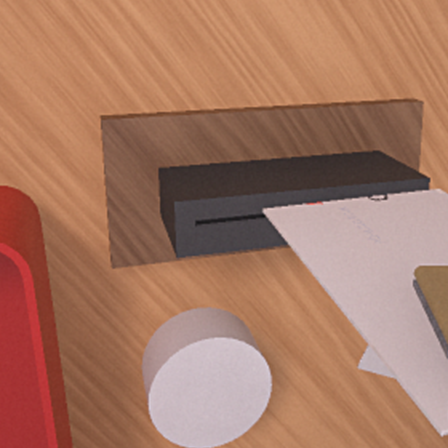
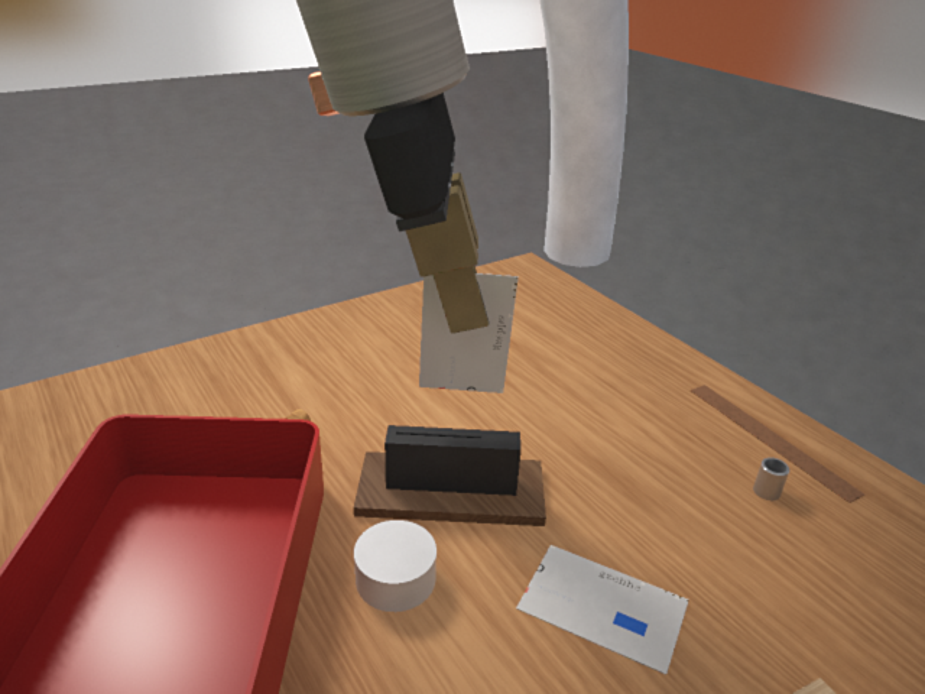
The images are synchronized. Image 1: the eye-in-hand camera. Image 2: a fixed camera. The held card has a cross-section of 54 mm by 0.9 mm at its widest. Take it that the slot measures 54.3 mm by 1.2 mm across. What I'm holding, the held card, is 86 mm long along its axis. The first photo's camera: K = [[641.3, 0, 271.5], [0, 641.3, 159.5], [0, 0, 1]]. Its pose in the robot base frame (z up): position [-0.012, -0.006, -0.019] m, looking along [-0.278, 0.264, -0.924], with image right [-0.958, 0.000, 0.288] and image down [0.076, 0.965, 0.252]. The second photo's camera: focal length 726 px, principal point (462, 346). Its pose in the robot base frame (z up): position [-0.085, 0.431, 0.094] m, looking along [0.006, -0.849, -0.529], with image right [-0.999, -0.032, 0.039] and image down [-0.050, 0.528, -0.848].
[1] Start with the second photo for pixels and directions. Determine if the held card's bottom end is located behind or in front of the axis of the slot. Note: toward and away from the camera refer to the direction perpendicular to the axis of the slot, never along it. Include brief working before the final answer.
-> The second photo: tip at (461, 389), slot at (439, 435)
The first photo: tip at (355, 199), slot at (281, 214)
Let g be the gap along the axis, d the offset away from the second photo's camera, and s the offset to the right in the second photo
s ≈ 13.1 mm
In the second photo it looks 29.0 mm out along the axis: 0.78 g + 0.63 d - 0.01 s = 29.0
In the first photo it looks 10.7 mm out along the axis: 0.45 g - 0.7 d + 0.55 s = 10.7
Solving: g = 27.2 mm, d = 12.5 mm
=> behind

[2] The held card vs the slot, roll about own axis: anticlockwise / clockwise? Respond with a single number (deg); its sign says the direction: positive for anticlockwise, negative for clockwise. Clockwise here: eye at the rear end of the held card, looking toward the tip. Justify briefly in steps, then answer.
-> Across its tip, its midline runs from (421, 386) to (501, 393)
Matched to the slot, that would run from (421, 386) to (501, 393)
So it's rolled about 0°
=> 0

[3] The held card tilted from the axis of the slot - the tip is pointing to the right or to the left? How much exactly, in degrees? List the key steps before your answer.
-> Tip at (461, 389)
30 mm back along its center line: (464, 352)
If it were straight, that would be at (462, 350)
The difference has a component of 1.4 px to the right
At about 1.62 px/mm, that's 1.4 / 1.62 = 0.9 mm
Its rear end leans asin(0.9 / 30) = 2° that way, so its tip points to the left
=> 2 degrees left

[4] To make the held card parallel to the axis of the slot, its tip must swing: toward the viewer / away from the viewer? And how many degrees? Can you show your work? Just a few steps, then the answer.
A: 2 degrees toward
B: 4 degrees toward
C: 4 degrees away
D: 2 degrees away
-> If it were straight, the held card would be seen about 55° from end-on
It's seen about 51° from end-on
Its rear end leans 55 - 51 = 4° toward the viewer, so its tip points away from the viewer
=> B

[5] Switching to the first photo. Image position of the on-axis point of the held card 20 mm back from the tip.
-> (389, 228)

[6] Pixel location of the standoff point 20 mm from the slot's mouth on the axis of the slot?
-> (302, 237)

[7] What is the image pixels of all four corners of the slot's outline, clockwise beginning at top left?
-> (200, 221), (357, 205), (357, 208), (200, 225)

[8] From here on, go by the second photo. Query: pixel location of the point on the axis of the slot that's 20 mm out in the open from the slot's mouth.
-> (439, 410)

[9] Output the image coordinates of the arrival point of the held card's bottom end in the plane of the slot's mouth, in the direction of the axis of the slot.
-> (459, 423)

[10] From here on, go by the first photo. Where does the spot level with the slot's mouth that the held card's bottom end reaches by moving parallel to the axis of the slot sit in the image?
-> (320, 173)

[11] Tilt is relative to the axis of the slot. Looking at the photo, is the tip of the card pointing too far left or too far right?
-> It's pointing too far left.
